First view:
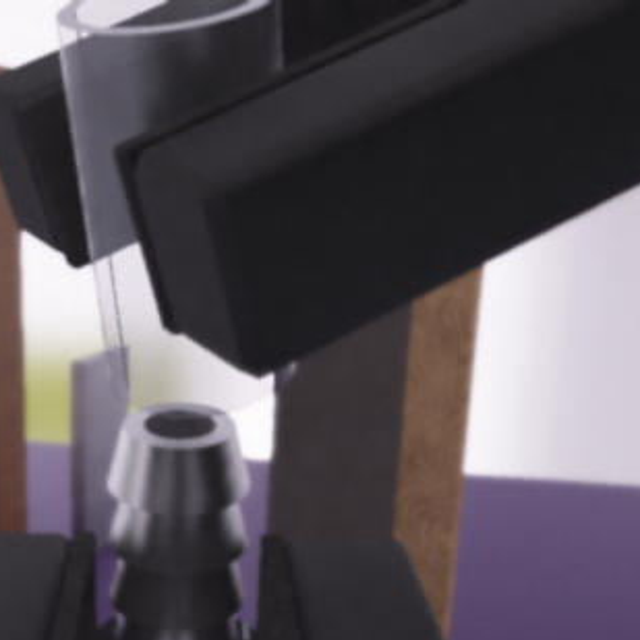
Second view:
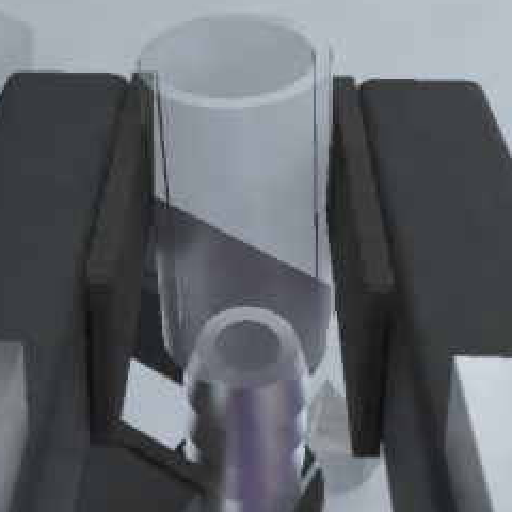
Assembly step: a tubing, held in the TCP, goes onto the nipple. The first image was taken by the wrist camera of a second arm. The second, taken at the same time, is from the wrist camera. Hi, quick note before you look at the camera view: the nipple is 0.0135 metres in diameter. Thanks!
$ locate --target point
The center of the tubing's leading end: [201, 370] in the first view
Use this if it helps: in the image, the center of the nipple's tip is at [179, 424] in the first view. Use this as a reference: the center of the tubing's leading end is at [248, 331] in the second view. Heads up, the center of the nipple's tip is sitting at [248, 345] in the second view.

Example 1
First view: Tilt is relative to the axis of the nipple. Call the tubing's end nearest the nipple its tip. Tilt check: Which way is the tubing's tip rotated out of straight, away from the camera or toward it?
The tip is rotated 8° away from the camera.

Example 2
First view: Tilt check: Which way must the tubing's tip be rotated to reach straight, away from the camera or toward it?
The tip must be rotated 8° toward the camera.

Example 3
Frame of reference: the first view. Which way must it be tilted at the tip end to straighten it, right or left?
left

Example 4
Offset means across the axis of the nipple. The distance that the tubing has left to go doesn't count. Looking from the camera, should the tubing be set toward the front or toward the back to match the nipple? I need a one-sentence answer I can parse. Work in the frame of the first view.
It should be set toward the front.
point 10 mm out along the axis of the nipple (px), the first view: [181, 319]
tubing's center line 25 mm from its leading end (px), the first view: [174, 85]
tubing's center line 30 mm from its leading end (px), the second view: [234, 68]
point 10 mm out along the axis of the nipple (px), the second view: [250, 280]
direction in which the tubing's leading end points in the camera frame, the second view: [0.07, 0.85, 0.53]
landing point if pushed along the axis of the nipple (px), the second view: [247, 362]
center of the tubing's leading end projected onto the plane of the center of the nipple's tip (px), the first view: [200, 420]
